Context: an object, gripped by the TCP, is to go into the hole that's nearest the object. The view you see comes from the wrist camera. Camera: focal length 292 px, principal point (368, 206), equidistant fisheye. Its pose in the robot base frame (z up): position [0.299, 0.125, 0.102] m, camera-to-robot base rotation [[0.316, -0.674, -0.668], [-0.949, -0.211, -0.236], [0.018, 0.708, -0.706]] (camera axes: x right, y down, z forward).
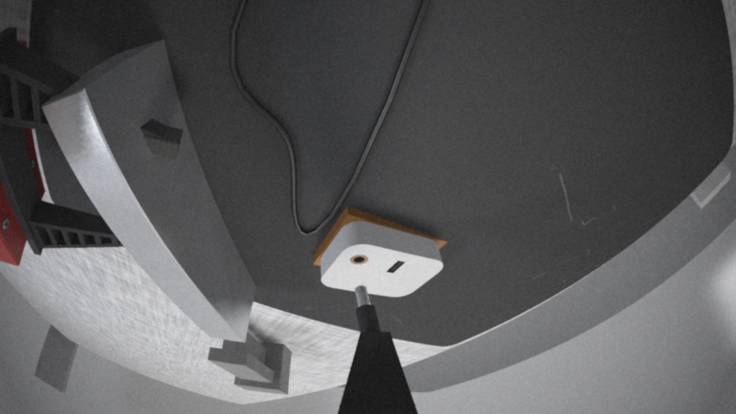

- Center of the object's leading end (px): (360, 286)
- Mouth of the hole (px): (359, 259)
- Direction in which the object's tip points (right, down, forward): [-0.21, -0.75, 0.63]
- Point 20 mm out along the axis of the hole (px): (362, 295)
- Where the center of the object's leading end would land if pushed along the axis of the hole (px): (357, 256)
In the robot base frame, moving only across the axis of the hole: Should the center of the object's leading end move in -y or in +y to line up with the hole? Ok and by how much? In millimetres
-y, 1.6 mm
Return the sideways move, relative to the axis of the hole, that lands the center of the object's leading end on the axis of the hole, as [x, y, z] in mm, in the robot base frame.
[-2.6, -1.6, -0.2]
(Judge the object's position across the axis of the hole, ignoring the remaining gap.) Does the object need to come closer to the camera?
No.
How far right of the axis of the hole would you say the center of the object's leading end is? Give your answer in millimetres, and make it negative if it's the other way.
-0.6
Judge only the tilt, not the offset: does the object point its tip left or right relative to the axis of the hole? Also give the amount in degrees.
Left, 7°
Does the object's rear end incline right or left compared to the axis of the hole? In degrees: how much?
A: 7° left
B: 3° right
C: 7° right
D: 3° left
C
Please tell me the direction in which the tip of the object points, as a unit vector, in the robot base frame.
[0.02, 0.21, -0.98]
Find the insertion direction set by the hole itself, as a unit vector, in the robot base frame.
[0.02, 0.08, -1.00]
